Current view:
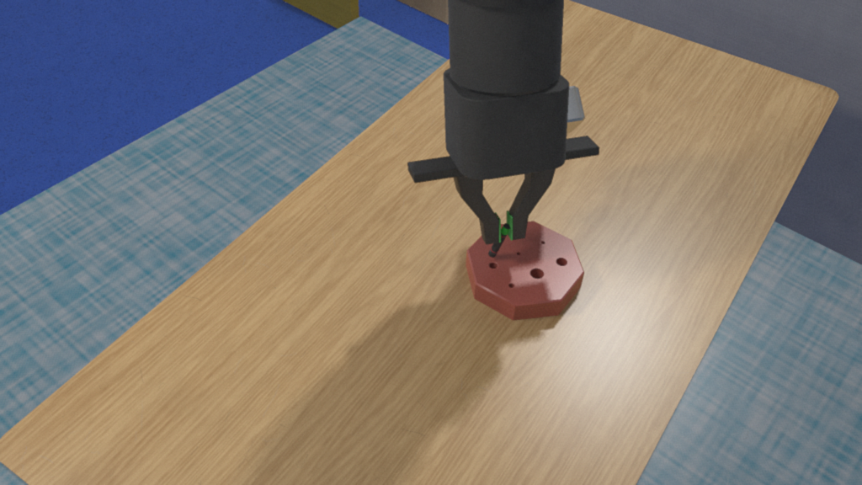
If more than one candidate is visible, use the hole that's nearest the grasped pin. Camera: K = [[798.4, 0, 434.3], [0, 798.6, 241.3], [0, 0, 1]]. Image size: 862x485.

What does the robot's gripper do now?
Tilt the grasped pin's back end 15° left, pivoting on its lower end. Shift the grasped pin 2 mm right and 6 mm to the near side. Then slide it straight in.
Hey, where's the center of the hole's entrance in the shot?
[493, 265]
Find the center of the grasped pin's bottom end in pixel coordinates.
[491, 254]
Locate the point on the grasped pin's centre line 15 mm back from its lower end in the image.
[499, 239]
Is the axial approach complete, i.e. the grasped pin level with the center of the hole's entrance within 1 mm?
No
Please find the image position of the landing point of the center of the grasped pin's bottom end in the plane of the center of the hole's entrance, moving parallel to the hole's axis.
[491, 258]
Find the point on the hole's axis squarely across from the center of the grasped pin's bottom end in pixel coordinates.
[493, 261]
